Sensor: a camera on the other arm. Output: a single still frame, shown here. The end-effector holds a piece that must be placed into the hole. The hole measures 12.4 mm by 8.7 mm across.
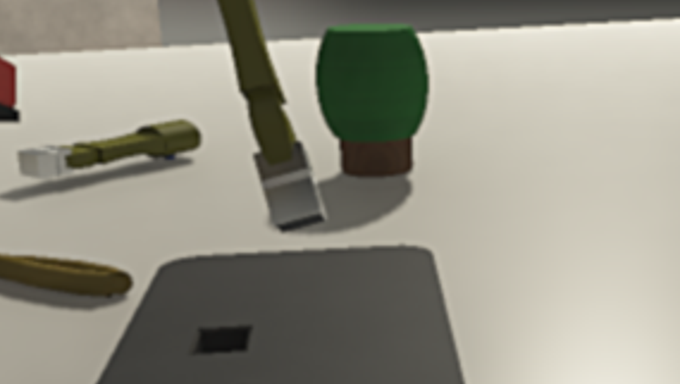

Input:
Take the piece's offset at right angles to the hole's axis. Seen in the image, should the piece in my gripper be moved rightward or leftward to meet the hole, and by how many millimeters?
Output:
Leftward, 15.2 mm

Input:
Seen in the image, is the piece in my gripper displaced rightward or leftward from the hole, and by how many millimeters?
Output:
Rightward, 15.2 mm

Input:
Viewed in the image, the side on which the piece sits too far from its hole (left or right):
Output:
Right

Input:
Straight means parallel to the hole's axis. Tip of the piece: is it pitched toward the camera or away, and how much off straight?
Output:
Toward, 23.0°

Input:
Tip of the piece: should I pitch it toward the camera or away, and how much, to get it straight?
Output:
Away, 23.0°

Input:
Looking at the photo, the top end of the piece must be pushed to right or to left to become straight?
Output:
right

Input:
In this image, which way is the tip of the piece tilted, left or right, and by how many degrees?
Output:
Right, 11.0 degrees

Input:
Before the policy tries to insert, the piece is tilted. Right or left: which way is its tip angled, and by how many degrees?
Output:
Right, 11.0 degrees
